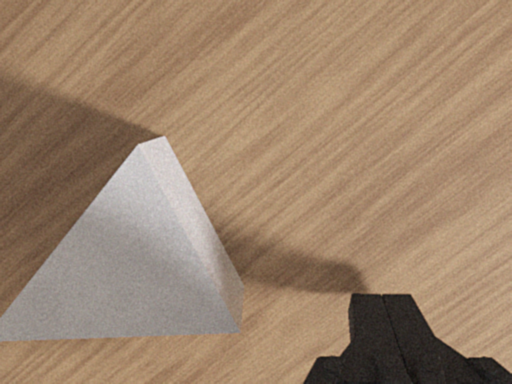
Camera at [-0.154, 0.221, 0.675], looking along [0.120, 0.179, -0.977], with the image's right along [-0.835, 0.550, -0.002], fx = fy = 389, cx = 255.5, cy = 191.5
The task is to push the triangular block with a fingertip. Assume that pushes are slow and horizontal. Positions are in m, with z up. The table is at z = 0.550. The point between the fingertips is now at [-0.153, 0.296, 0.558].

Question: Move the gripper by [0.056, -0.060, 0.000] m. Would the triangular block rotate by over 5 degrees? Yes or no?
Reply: Yes

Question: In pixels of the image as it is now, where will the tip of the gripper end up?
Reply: [132, 248]

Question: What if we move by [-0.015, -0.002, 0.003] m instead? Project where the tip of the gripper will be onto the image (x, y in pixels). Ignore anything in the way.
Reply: [420, 279]

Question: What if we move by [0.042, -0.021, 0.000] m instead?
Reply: [236, 319]
